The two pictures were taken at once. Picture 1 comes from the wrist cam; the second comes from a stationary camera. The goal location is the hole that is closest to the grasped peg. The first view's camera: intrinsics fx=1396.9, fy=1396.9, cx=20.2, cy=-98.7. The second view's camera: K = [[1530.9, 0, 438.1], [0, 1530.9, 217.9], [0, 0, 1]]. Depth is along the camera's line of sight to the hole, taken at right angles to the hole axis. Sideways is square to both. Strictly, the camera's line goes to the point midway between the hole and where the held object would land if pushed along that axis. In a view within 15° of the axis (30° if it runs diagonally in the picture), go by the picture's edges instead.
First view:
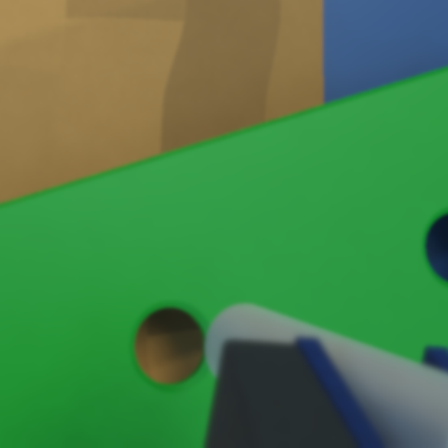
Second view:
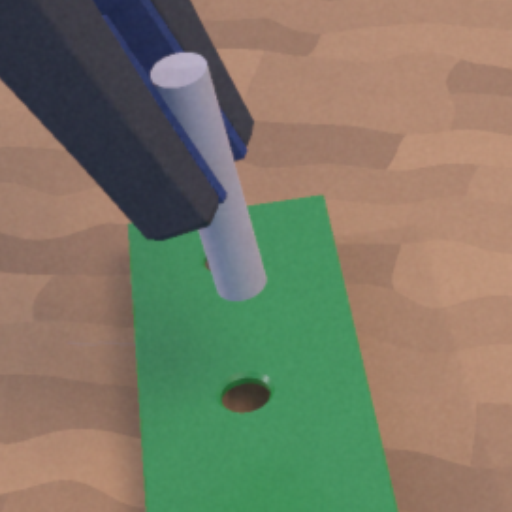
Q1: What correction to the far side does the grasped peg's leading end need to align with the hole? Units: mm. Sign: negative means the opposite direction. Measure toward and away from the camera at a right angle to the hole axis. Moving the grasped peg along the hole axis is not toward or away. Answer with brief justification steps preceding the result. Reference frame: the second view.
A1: The second view: leading end at [241, 282], hole at [245, 391]
The first view: leading end at [244, 346], hole at [172, 346]
Let g be the gap along the axis, d the offset away from the second view's camera, and s the offset to the right in the second view
s ≈ 1.7 mm
In the second view it looks 13.9 mm out along the axis: 0.72 g + 0.69 d = 13.9
In the first view it looks 5.3 mm out along the axis: 0.28 g - 0.77 d - 0.57 s = 5.3
Solving: g = 20.1 mm, d = -0.8 mm
=> 0.8
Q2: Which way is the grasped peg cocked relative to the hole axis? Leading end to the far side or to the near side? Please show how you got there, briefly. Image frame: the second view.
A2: If it were straight, the grasped peg would be seen about 50° from end-on
It's seen about 47° from end-on
Its back end leans 50 - 47 = 3° to the near side, so its leading end points to the far side
=> far side
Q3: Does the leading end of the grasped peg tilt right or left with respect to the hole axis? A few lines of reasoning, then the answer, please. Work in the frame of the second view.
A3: Leading end at [241, 282]
30 mm back along its center line: [188, 102]
If it were straight, that would be at [212, 88]
The difference has a component of 25.5 px left
At about 8.63 px/mm, that's 25.5 / 8.63 = 3.0 mm
Its back end leans asin(3.0 / 30) = 6° that way, so its leading end points right
=> right
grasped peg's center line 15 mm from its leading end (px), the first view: [333, 385]
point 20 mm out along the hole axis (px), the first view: [241, 371]
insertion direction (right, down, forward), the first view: [-0.16, 0.21, 0.96]
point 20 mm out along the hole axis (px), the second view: [227, 281]
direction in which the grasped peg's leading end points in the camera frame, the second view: [0.12, 0.73, 0.68]
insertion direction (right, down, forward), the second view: [0.04, 0.79, 0.62]
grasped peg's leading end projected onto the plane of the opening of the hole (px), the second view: [258, 393]
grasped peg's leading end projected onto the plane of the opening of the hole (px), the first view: [174, 325]
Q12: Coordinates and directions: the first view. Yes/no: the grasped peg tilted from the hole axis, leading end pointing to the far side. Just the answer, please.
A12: no
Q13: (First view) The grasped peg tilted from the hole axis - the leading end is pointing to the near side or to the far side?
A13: near side
